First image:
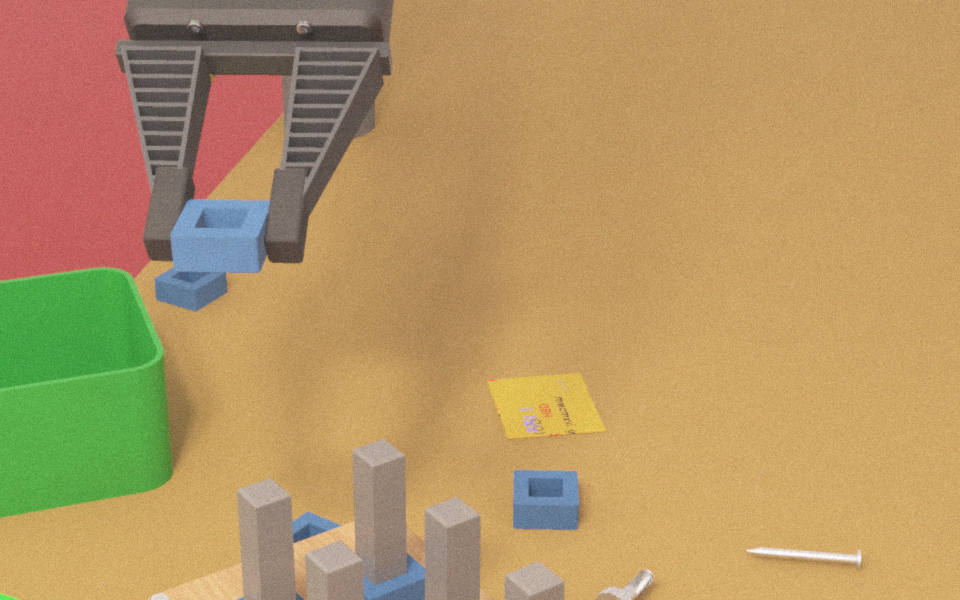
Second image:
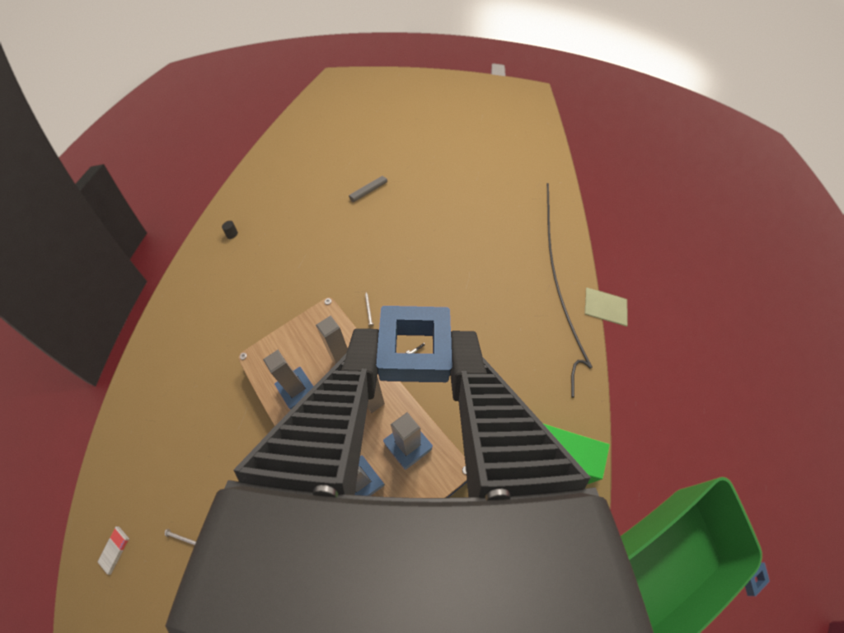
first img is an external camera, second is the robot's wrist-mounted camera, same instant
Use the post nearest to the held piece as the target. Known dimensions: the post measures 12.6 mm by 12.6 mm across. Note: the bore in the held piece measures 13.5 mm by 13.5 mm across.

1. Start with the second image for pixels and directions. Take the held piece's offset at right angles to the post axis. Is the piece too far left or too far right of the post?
right
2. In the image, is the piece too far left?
No
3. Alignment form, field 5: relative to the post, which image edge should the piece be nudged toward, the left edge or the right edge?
Left edge
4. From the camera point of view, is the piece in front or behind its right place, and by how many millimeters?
Behind, 5.0 mm
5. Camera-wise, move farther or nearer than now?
Nearer
